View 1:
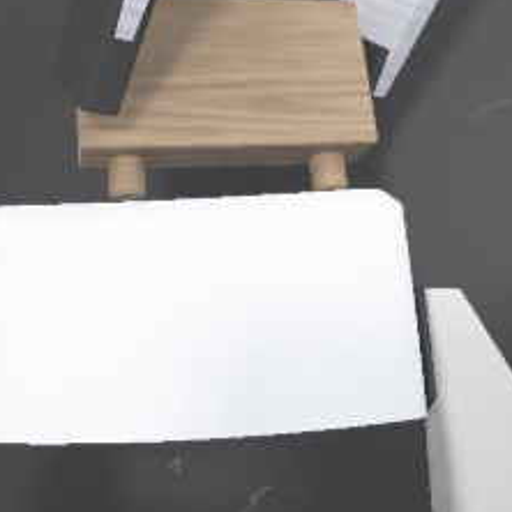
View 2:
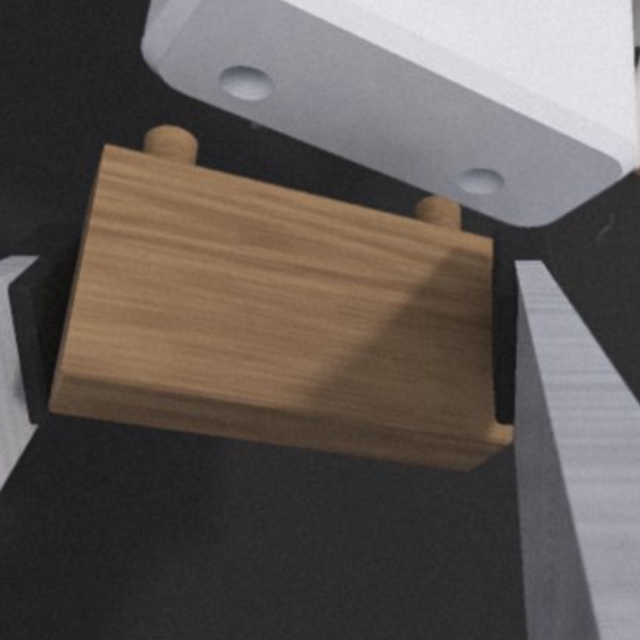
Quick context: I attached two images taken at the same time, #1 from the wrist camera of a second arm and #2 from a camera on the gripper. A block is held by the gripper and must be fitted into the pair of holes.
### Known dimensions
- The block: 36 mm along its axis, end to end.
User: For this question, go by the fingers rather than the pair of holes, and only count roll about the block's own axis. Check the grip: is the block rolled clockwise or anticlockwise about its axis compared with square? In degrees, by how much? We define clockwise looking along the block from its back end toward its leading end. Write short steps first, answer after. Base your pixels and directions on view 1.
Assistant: Across its leading end, its midline runs from (110, 197) to (346, 191)
Square in the fingers, that would run from (126, 183) to (320, 203)
So it's rolled about 25° clockwise
=> 25° clockwise
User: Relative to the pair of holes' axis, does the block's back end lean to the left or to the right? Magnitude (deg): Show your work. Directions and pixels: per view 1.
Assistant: Leading end at (232, 195)
30 mm back along its center line: (218, 40)
If it were straight, that would be at (220, 42)
The difference has a component of 2.6 px to the left
At about 5.3 px/mm, that's 2.6 / 5.3 = 0.5 mm
Its back end leans asin(0.5 / 30) = 1° that way, so its leading end points to the right
=> 1° left
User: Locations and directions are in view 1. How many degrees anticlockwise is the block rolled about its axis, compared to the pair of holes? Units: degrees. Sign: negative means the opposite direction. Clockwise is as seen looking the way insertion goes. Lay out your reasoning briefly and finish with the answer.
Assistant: Across its leading end, its midline runs from (110, 197) to (346, 191)
Matched to the pair of holes, that would run from (110, 203) to (351, 185)
So it's rolled about 10° anticlockwise
=> 10
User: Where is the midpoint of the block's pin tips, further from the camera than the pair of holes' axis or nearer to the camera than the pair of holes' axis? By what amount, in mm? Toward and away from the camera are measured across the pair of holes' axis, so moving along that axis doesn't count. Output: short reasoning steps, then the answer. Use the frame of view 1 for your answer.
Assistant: View 1: leading end at (232, 195), pair of holes at (200, 226)
View 2: leading end at (312, 173), pair of holes at (372, 135)
Let g be the gap along the axis, d the offset away from view 1's camera, and s the offset to the right in view 1
s ≈ 5.8 mm
In view 1 it looks 5.1 mm out along the axis: 0.97 g - 0.24 d + 0.01 s = 5.1
In view 2 it looks 5.9 mm out along the axis: 0.82 g + 0.49 d - 0.29 s = 5.9
Solving: g = 6.4 mm, d = 4.8 mm
=> 4.8 mm further
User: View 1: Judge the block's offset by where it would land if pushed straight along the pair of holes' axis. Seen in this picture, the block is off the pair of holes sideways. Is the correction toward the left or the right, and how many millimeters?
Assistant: Toward the left, 5.8 mm
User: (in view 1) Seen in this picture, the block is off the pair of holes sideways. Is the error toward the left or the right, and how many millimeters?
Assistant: Toward the right, 5.8 mm
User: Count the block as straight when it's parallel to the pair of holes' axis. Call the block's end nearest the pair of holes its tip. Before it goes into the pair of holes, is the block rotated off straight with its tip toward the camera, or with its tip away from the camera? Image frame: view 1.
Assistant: It's rotated with its tip away from the camera.
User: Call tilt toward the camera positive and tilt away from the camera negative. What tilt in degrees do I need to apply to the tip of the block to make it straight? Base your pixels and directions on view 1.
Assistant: +2°
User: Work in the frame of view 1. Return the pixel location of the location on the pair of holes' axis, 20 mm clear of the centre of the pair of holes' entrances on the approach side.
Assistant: (193, 115)
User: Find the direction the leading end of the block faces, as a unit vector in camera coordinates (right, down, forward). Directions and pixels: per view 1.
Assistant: [0.08, 0.91, -0.40]
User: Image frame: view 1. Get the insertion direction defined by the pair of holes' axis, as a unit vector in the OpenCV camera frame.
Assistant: [0.06, 0.90, -0.43]
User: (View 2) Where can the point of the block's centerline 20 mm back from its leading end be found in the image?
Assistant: (301, 307)
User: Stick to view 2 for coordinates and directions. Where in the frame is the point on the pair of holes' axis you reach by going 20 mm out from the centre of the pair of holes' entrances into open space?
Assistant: (360, 264)
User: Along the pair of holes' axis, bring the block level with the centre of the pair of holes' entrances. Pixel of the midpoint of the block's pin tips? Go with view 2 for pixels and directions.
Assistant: (317, 134)
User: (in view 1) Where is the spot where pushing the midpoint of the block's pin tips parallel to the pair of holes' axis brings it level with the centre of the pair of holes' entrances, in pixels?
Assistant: (234, 230)
